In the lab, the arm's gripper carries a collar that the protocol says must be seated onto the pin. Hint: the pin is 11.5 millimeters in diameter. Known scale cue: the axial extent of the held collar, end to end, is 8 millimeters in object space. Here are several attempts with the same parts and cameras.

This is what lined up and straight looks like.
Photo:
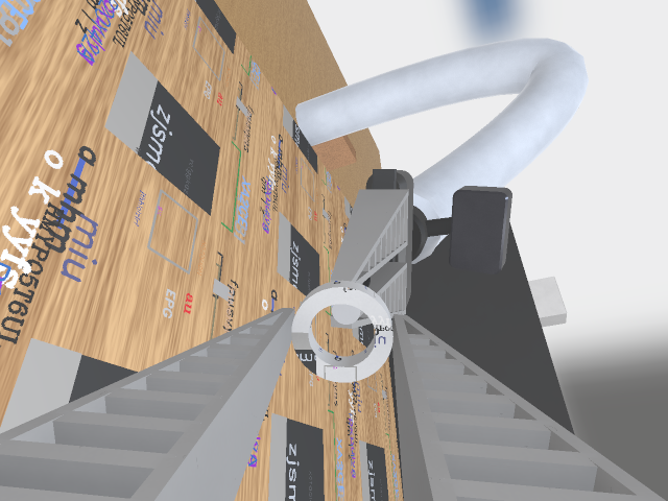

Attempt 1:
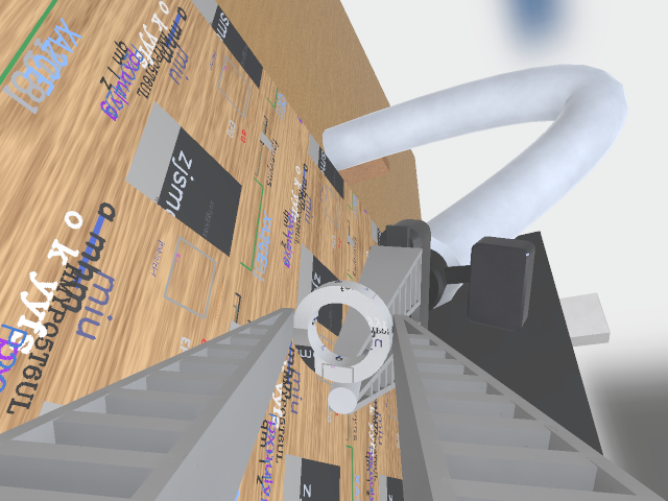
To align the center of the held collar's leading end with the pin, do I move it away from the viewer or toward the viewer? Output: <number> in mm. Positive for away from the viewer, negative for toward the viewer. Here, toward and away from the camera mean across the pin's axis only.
32.2

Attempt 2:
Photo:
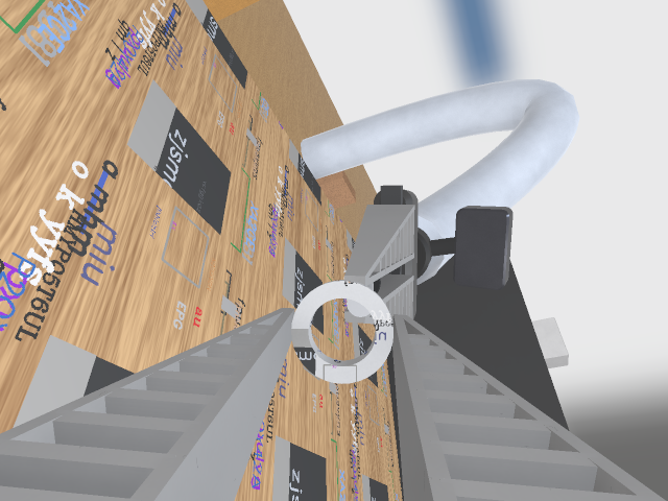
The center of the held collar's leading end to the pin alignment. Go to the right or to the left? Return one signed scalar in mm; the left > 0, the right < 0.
-5.7
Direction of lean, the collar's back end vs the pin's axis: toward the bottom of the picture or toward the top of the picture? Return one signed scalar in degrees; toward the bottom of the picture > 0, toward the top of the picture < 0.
-8
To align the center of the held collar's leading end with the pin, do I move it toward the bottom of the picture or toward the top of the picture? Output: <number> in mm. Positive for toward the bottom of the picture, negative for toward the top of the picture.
-3.4

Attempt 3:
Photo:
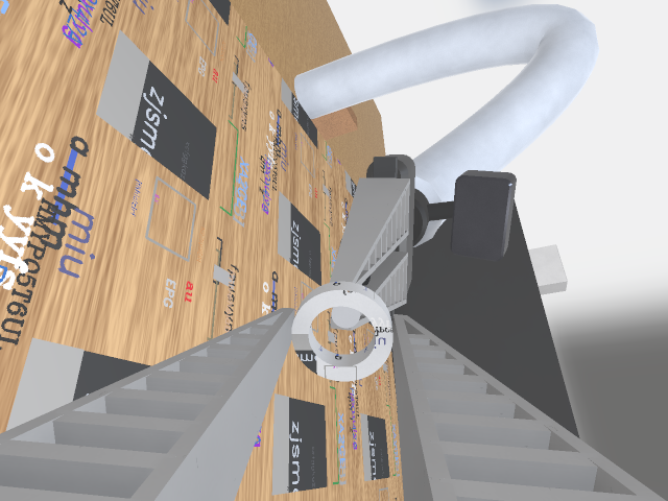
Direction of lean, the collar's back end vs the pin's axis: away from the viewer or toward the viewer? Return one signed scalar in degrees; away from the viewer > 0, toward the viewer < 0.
0
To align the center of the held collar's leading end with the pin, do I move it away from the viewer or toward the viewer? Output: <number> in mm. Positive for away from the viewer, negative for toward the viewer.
2.4

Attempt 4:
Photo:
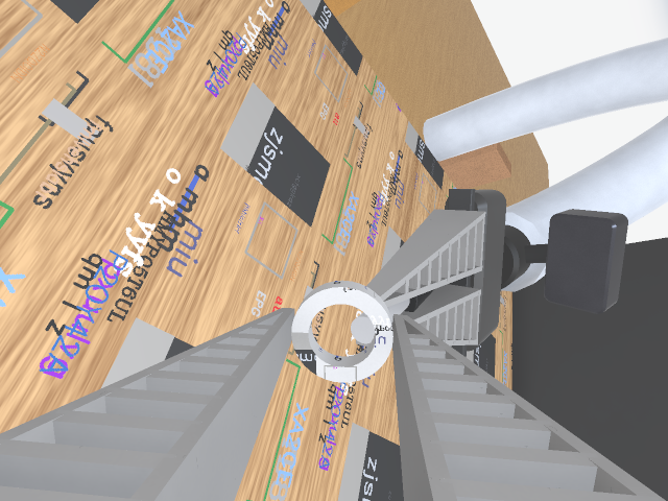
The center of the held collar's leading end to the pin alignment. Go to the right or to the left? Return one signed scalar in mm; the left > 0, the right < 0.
-0.4
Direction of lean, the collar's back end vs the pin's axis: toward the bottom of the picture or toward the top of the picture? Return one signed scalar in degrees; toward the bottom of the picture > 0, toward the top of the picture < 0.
2
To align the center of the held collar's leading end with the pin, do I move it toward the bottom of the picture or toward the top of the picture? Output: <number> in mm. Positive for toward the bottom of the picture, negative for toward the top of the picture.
7.8
